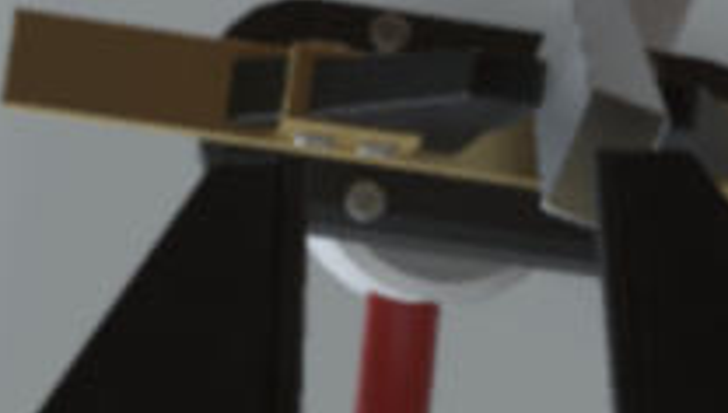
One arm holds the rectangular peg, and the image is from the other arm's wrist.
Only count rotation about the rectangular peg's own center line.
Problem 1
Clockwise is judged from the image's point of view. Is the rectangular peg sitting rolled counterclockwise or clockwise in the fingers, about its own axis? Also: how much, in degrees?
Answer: clockwise, 11 degrees
